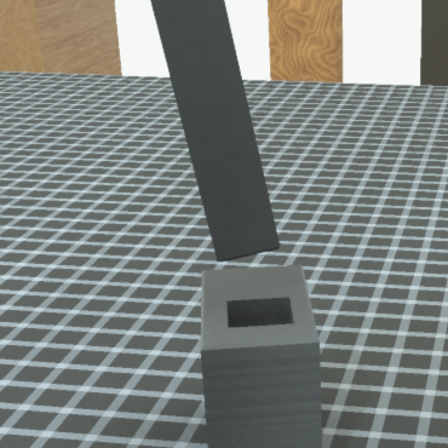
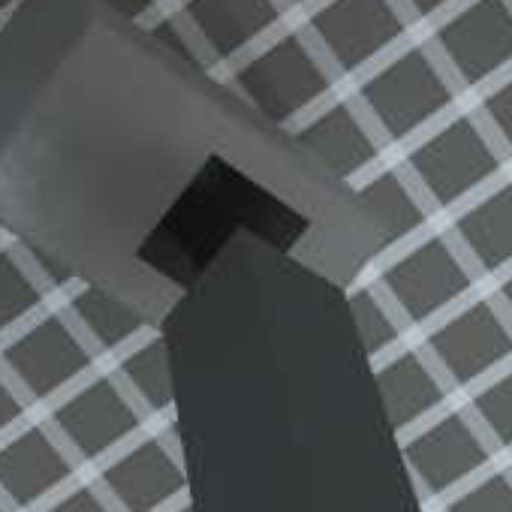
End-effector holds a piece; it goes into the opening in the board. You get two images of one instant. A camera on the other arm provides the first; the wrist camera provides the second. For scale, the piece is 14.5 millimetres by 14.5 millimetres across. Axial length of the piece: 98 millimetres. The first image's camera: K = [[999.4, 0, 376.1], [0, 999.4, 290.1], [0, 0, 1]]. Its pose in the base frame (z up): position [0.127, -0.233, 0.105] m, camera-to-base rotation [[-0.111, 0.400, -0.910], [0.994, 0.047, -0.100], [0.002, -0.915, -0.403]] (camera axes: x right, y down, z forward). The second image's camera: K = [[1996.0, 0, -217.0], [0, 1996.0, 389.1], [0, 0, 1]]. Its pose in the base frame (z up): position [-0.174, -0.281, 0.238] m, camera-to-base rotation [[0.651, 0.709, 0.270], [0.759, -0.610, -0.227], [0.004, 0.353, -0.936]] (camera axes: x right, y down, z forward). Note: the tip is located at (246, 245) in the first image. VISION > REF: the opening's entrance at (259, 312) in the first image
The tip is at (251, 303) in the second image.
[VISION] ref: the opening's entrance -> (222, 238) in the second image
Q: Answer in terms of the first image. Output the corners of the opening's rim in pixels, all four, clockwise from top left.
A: (226, 300), (289, 297), (294, 323), (228, 327)

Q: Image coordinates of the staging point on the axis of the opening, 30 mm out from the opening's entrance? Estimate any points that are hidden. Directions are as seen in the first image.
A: (253, 192)

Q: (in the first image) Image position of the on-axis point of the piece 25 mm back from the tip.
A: (222, 142)

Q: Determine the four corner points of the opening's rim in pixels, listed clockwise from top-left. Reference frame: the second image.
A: (212, 152), (311, 222), (232, 321), (133, 254)

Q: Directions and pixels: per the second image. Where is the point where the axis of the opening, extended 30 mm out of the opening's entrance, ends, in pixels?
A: (280, 316)

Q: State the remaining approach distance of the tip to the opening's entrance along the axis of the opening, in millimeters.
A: 18 mm

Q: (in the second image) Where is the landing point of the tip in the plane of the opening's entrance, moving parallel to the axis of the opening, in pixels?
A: (219, 258)

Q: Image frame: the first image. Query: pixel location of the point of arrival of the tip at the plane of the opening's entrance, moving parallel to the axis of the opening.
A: (250, 314)

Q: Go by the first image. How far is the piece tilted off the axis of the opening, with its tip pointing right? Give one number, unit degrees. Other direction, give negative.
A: 10

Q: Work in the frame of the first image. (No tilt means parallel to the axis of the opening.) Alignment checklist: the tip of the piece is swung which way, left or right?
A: right

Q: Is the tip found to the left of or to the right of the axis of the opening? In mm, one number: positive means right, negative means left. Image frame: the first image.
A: -2

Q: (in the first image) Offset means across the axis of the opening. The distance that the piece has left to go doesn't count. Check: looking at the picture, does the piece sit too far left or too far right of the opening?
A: Too far left

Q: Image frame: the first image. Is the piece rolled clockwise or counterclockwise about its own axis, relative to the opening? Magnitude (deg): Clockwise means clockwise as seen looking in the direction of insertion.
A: counterclockwise, 3°

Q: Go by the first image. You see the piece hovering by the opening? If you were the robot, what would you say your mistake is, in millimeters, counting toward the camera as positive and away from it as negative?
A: +1 mm

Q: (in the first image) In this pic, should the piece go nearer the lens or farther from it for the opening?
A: Farther

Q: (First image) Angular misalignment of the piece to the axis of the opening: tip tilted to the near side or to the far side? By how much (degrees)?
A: 0°

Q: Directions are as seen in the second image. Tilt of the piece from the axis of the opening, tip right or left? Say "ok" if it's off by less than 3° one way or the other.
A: right

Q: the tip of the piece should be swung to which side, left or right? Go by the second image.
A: left

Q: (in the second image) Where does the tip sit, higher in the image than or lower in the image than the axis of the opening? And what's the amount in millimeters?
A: lower, 3 mm

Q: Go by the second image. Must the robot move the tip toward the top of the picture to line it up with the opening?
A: yes
